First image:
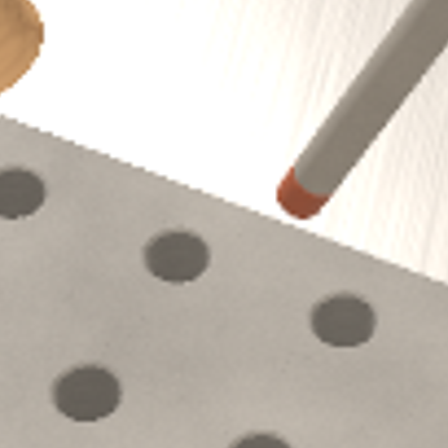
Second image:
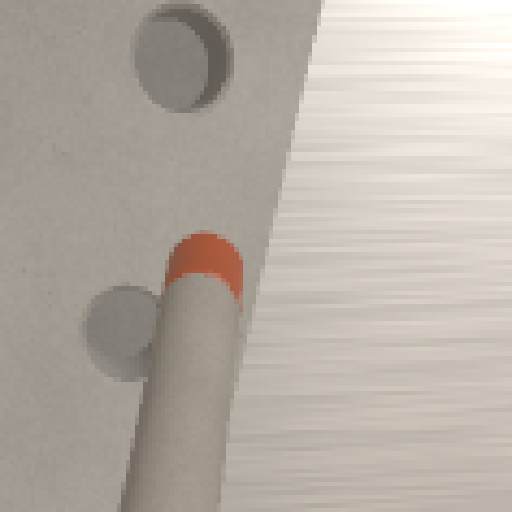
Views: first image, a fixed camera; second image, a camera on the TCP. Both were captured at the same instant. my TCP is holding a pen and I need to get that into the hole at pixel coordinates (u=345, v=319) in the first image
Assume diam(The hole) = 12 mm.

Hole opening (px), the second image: (128, 337)
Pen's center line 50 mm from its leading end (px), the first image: (384, 83)
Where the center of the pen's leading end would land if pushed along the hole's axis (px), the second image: (186, 250)
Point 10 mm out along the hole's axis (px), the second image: (133, 347)
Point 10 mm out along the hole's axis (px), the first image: (346, 287)
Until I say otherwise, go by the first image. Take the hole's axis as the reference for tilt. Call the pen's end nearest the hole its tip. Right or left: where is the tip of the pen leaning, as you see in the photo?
left
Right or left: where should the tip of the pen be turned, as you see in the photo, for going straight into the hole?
right
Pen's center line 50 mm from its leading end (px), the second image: (172, 490)
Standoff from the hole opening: 23.6 mm
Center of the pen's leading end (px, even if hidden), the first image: (298, 198)
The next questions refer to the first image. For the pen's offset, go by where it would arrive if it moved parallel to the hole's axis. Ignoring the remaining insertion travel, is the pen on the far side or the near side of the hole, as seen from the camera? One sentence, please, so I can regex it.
It is on the far side.
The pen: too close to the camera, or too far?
Too far
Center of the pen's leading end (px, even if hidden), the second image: (206, 267)
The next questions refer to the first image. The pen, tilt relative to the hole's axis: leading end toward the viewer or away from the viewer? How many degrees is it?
Away, 14 deg
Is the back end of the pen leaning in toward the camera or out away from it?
toward
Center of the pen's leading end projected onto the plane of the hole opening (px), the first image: (296, 275)
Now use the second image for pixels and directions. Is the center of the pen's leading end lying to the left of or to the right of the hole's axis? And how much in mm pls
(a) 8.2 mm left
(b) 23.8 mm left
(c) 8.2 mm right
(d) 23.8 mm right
c
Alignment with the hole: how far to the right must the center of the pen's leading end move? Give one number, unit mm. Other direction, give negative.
-8.2
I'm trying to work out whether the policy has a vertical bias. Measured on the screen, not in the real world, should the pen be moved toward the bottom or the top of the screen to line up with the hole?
Bottom
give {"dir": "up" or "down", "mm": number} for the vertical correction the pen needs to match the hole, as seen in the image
{"dir": "down", "mm": 11.0}
